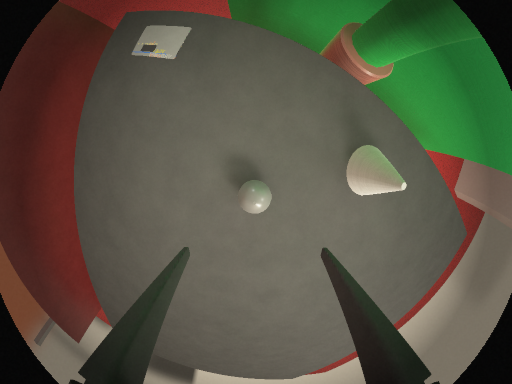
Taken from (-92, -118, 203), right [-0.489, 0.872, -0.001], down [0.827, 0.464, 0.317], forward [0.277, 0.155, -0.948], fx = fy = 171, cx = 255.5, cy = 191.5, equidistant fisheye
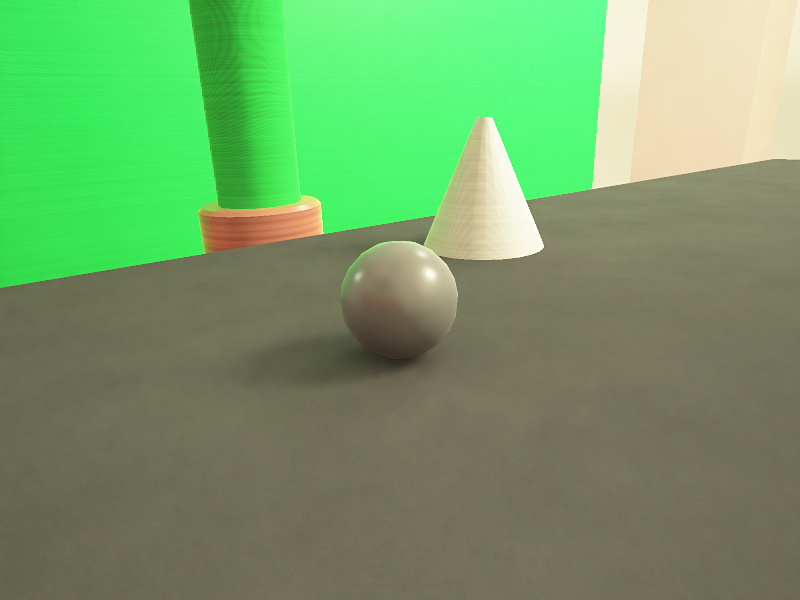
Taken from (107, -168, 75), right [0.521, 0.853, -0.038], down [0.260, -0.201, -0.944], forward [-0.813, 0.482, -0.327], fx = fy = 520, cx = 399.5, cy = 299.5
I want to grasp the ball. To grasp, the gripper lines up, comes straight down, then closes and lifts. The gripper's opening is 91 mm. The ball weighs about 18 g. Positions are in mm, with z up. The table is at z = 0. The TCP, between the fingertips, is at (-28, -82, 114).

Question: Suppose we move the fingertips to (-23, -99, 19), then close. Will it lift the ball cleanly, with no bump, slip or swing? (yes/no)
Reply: yes

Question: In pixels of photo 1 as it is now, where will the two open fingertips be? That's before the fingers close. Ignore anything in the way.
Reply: (202, 197) and (280, 198)

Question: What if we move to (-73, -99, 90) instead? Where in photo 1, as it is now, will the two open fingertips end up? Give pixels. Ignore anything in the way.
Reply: (201, 174) and (329, 175)

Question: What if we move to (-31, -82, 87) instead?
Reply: (201, 228) and (313, 228)
